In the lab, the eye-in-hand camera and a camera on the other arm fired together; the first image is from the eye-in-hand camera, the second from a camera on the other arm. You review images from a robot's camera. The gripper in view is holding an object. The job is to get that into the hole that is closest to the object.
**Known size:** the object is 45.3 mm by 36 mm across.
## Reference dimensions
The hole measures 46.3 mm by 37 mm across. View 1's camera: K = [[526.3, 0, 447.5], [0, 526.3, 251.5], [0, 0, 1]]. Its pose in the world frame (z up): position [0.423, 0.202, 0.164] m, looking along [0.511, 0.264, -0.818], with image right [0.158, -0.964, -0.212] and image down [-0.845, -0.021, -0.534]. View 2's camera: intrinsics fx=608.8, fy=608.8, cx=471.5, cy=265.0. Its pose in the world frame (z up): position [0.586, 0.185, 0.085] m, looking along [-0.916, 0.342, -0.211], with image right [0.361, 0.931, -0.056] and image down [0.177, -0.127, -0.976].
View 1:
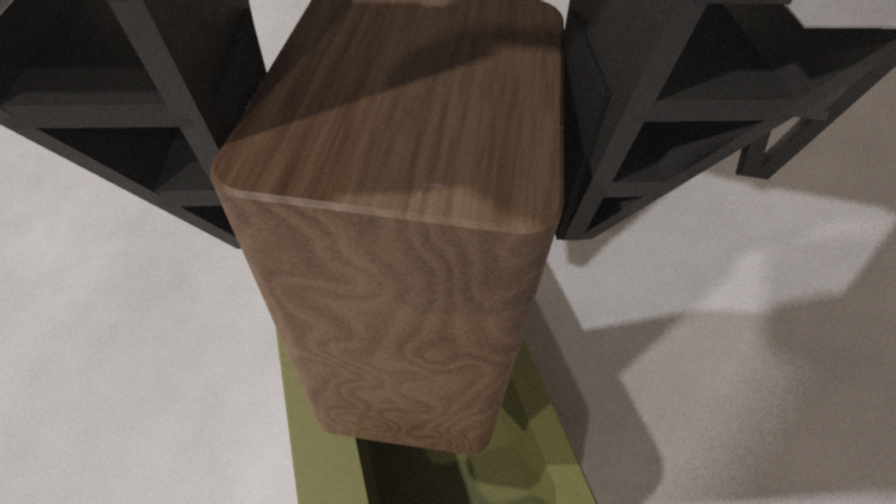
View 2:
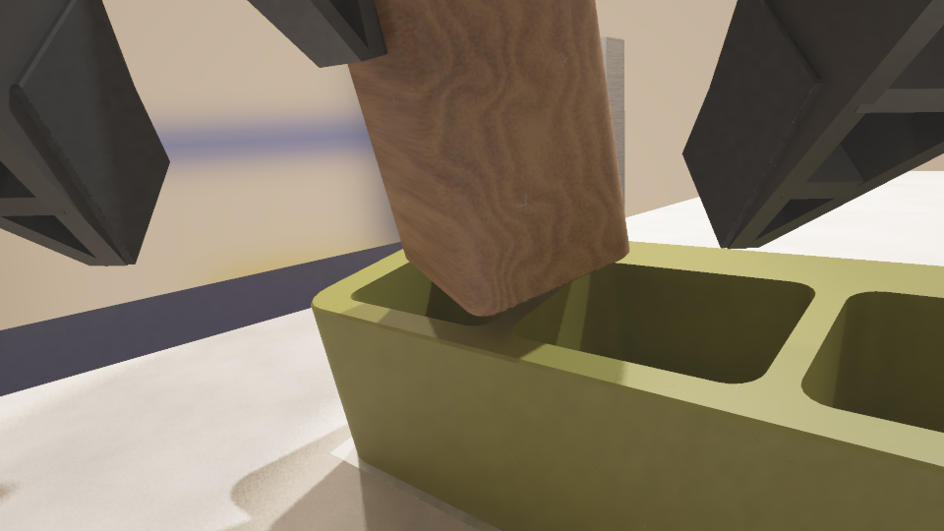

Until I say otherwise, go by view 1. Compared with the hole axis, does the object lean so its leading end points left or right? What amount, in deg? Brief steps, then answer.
Leading end at [418, 343]
50 mm back along its center line: [417, 184]
If it were straight, that would be at [396, 189]
The difference has a component of 21.5 px right
At about 6.74 px/mm, that's 21.5 / 6.74 = 3.2 mm
Its rear end leans asin(3.2 / 50) = 4° that way, so its leading end points left
So: Left, 4°
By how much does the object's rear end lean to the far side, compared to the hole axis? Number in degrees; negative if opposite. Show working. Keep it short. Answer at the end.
If it were straight, the object would be seen about 27° from end-on
It's seen about 28° from end-on
Its rear end leans 28 - 27 = 1° to the far side, so its leading end points to the near side
So: 1
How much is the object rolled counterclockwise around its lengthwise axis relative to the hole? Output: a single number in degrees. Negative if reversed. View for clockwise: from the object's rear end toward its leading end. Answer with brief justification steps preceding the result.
Across its leading end, its midline runs from [342, 332] to [496, 354]
Matched to the hole, that would run from [340, 363] to [491, 325]
So it's rolled about 25° clockwise
So: -25
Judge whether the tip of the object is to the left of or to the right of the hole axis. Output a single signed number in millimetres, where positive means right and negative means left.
-2.8
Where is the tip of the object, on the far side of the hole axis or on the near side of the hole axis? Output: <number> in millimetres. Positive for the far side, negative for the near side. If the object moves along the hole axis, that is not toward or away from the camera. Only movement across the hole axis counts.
16.6
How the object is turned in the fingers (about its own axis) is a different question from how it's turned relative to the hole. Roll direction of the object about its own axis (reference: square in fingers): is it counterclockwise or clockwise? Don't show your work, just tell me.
Clockwise
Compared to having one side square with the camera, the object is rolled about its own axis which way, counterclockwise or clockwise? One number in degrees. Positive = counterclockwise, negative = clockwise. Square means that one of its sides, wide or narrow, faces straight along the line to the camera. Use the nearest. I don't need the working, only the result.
-10
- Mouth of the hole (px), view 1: [441, 426]
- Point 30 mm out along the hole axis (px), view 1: [436, 369]
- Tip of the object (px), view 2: [508, 254]
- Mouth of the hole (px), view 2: [459, 278]
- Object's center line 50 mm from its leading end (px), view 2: [453, 15]
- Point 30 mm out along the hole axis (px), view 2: [433, 157]
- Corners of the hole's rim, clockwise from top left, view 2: [342, 297], [442, 243], [581, 258], [483, 329]
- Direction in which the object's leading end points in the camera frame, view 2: [0.23, 0.89, 0.39]
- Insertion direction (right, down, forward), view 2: [0.19, 0.92, 0.35]
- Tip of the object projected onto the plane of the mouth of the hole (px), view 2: [513, 287]
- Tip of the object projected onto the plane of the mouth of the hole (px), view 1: [420, 359]
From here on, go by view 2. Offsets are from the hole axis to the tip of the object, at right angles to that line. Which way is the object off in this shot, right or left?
It's off to the right.
